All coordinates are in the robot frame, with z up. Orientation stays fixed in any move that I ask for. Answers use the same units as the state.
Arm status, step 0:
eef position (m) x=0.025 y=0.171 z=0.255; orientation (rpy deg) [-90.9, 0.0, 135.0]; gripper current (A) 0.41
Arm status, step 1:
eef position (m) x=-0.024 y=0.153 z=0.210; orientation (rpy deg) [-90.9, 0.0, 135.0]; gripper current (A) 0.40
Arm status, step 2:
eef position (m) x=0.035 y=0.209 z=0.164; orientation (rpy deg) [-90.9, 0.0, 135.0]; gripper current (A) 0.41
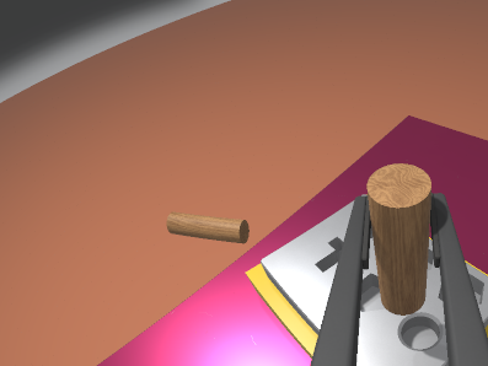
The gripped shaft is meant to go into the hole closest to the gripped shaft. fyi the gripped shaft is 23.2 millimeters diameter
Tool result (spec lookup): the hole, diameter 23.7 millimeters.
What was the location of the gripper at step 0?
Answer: x=0.025 y=0.171 z=0.255
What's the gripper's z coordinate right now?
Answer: 0.164
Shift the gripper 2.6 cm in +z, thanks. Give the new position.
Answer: x=0.035 y=0.209 z=0.190
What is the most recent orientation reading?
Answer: [-90.9, 0.0, 135.0]
